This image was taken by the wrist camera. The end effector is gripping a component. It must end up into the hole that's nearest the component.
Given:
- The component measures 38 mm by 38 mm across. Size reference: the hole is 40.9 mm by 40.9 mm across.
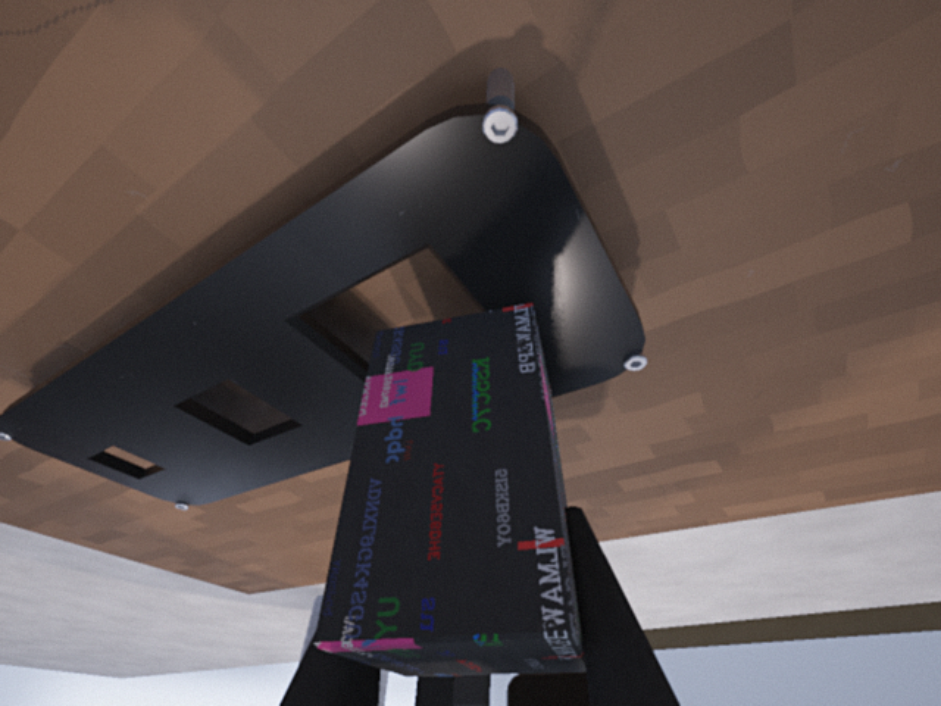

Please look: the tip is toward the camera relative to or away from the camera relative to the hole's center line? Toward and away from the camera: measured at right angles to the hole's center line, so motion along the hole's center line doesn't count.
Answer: away
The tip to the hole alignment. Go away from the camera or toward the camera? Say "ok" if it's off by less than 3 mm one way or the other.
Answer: toward
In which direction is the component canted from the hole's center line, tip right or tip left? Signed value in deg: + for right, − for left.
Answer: -2.6
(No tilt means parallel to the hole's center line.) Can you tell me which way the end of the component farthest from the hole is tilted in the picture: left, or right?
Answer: Right
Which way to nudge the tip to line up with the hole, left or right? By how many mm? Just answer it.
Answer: left, 16 mm
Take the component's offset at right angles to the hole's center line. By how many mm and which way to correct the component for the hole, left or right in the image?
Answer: 16 mm left
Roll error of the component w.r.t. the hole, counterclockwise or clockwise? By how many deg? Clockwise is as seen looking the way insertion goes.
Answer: clockwise, 18.7°
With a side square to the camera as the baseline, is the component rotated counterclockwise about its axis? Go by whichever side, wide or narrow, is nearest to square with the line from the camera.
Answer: yes
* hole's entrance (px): (411, 342)
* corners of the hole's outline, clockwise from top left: (295, 322), (426, 253), (519, 362), (400, 404)
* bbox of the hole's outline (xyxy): [295, 253, 519, 404]
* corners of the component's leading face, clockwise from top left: (379, 330), (529, 303), (549, 394), (427, 412)
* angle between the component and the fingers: 0.0°
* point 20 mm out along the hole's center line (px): (398, 408)
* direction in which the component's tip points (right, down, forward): [0.00, -0.74, 0.67]
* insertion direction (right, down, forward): [0.05, -0.74, 0.67]
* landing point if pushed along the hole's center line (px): (471, 361)
